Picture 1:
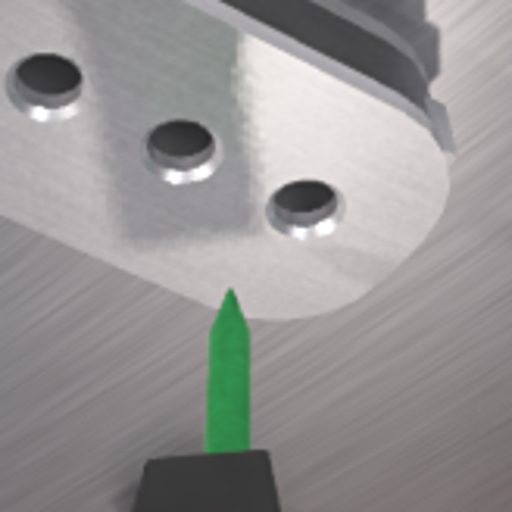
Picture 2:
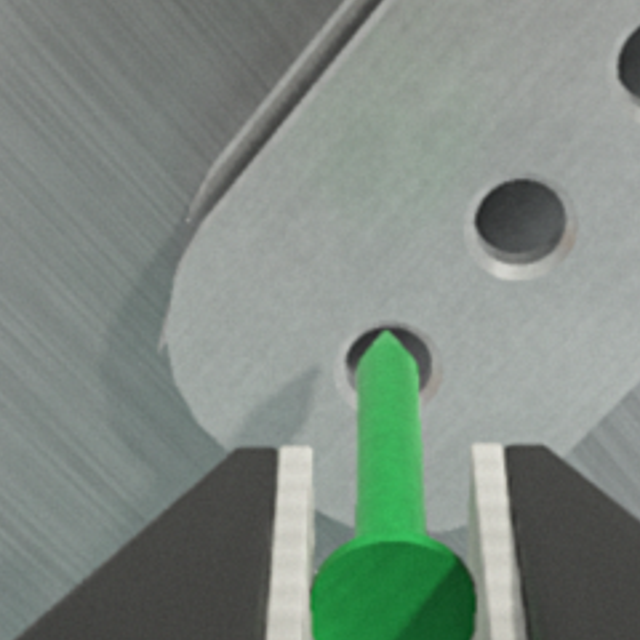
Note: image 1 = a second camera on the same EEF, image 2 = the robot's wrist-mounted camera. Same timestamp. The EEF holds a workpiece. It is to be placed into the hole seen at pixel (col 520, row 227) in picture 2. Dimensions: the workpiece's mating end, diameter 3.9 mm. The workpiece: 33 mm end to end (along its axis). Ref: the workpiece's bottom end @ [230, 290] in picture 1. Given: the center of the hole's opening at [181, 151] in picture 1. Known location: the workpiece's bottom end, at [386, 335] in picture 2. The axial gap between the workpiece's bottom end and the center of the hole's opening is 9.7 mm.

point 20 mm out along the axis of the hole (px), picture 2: [546, 360]
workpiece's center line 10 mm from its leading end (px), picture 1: [229, 371]

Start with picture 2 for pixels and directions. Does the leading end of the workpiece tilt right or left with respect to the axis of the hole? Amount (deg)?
0.2° left

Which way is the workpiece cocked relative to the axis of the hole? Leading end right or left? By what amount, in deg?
0.2° left

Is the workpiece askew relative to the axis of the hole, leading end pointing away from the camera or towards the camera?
away

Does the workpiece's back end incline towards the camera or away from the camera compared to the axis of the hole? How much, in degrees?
2.1° towards
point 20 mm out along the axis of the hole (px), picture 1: [181, 305]
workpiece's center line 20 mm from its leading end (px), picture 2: [389, 483]

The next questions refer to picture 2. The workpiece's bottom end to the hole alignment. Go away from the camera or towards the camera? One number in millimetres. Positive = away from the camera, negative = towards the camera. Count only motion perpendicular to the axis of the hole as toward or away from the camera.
-2.3

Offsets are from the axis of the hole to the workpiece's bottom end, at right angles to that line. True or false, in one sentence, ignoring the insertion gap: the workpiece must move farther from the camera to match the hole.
False, it must not move farther from the camera.
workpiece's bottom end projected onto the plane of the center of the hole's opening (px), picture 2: [384, 273]
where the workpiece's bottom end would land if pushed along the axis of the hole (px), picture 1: [227, 219]
